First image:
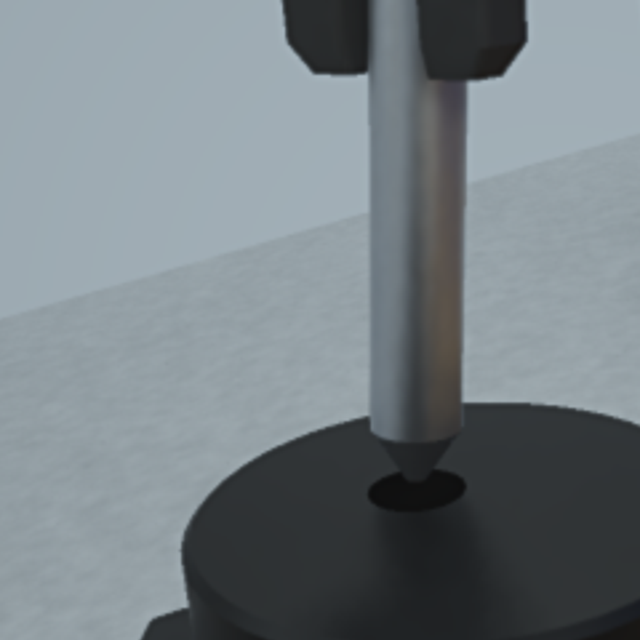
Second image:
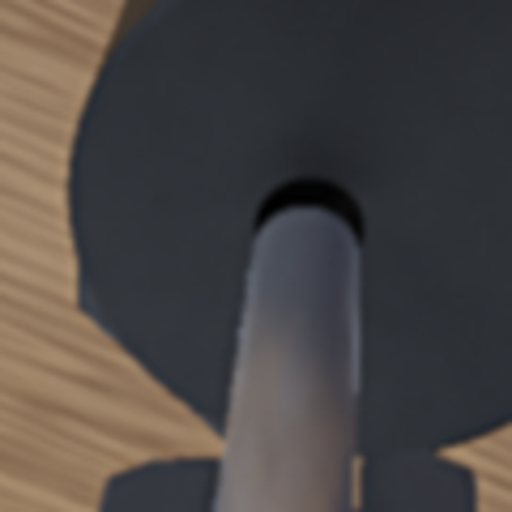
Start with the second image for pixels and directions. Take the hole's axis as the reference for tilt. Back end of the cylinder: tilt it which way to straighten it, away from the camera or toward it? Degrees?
Away from the camera, 5°
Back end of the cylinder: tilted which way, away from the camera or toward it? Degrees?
Toward the camera, 5°
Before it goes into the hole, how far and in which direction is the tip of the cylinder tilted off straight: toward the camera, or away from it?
5° away from the camera
